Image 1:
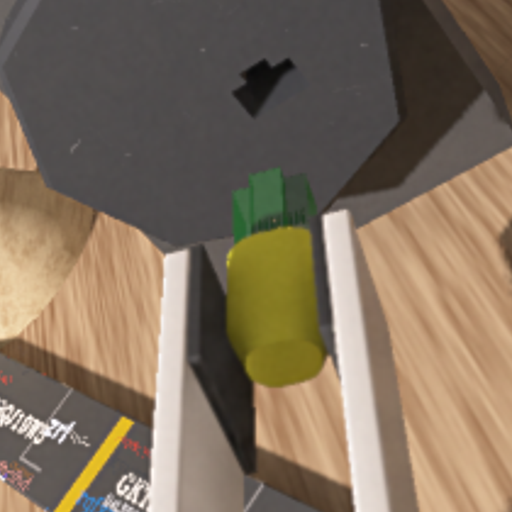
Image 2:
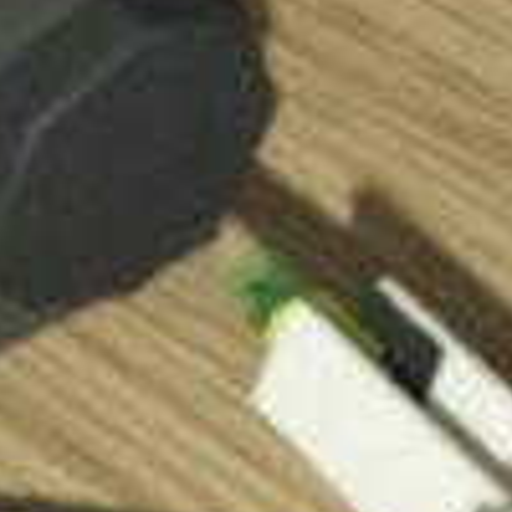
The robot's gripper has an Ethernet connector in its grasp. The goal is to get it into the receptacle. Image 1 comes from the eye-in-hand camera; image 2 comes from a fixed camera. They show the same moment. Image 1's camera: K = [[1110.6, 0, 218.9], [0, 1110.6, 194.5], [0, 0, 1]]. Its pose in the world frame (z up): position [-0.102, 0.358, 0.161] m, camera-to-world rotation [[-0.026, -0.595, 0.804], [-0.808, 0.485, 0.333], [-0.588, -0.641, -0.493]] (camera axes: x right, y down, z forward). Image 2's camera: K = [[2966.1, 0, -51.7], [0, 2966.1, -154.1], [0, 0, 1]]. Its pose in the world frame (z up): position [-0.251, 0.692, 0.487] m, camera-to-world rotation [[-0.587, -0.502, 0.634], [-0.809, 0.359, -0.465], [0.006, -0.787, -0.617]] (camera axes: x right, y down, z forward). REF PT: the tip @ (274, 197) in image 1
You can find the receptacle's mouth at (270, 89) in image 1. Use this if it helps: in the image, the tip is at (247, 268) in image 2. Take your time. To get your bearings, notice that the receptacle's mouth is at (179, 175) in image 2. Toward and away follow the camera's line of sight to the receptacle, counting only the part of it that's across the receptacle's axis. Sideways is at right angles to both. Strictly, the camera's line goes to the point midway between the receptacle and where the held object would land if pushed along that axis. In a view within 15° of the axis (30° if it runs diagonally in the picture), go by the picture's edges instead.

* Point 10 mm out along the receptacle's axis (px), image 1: (272, 121)
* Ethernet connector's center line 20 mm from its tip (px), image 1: (279, 283)
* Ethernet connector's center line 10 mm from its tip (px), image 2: (280, 300)
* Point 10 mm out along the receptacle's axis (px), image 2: (210, 205)
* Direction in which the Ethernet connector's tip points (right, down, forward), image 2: [-0.56, -0.52, 0.65]
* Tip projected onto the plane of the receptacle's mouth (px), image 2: (168, 192)
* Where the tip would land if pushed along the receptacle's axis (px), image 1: (269, 109)

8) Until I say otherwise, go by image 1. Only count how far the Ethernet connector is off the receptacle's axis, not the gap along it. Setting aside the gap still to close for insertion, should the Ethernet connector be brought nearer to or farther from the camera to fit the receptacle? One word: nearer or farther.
nearer

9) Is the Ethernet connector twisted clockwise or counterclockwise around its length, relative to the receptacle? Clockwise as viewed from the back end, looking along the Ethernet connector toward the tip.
Clockwise

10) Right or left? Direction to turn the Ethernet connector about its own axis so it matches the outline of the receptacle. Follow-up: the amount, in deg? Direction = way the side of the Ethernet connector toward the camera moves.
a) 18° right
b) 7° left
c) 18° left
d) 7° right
c
